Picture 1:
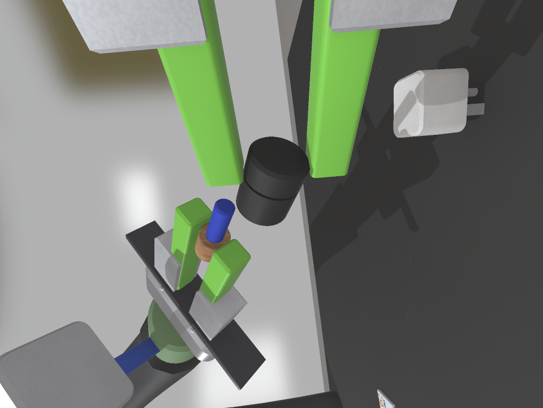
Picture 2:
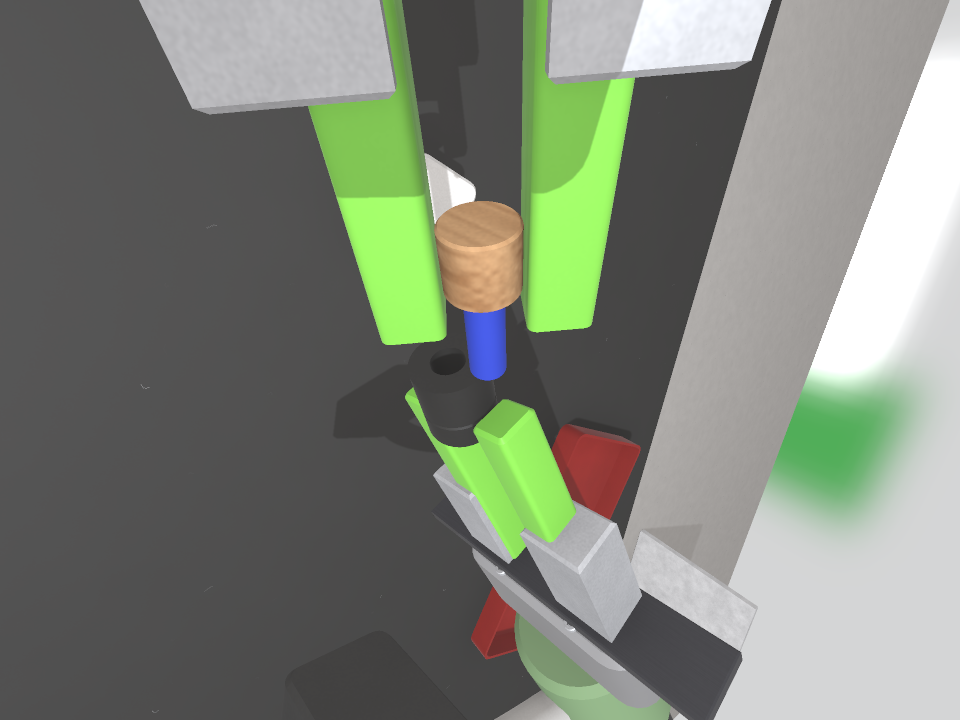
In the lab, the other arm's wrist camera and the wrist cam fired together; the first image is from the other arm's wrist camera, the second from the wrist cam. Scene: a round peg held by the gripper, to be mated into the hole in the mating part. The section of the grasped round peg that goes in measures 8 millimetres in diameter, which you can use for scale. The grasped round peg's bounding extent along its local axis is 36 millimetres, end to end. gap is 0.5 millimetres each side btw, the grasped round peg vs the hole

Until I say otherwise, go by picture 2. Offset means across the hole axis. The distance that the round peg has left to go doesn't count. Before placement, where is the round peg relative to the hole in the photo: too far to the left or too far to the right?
It's too far to the right.
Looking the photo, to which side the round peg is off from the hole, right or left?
Right
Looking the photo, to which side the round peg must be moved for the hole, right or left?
Left
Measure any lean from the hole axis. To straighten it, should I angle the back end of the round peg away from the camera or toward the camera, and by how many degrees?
Away from the camera, 2 degrees
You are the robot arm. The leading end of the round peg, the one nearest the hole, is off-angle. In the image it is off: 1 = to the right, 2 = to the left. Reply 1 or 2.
2
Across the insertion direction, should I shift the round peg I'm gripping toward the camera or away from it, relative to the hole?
I should shift it away from the camera.
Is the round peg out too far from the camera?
No
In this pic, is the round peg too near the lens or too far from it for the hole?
Too near
